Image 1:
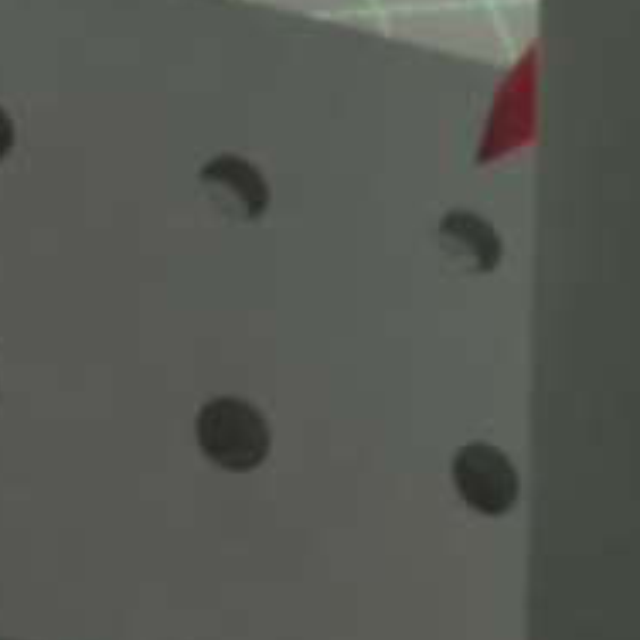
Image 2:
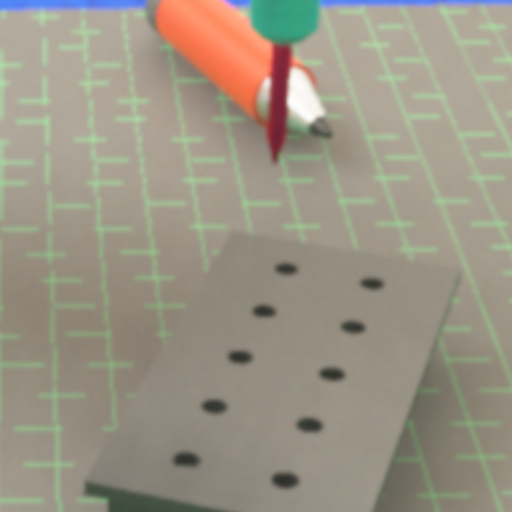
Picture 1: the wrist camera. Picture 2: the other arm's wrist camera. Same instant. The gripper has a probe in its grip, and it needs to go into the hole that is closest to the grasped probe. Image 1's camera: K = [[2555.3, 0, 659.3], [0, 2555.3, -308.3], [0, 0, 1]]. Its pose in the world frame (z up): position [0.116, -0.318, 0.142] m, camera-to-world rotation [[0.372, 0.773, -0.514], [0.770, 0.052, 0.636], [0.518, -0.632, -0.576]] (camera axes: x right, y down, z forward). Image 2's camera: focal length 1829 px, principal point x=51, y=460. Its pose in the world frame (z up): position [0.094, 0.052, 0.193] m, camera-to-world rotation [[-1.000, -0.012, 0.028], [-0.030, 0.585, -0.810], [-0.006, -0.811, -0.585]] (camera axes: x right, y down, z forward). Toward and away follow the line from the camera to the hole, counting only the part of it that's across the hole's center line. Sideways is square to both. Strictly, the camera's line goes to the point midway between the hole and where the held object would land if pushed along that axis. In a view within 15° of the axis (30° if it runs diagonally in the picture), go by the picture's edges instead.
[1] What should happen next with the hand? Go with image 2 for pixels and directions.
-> Swing the probe's tail end 2° towards the camera, pivoting on its tip. Then slide it straight in.
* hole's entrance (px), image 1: x=233, y=433
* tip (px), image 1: x=480, y=160
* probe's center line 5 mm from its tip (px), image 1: x=524, y=108
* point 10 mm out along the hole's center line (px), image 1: x=308, y=349
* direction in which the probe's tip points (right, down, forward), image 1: [-0.49, 0.63, 0.60]
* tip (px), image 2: x=274, y=164
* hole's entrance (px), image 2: x=264, y=311
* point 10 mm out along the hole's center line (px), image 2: x=267, y=264
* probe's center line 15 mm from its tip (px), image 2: x=280, y=84
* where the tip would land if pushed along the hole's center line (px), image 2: x=264, y=311
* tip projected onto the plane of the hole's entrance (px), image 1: x=232, y=433
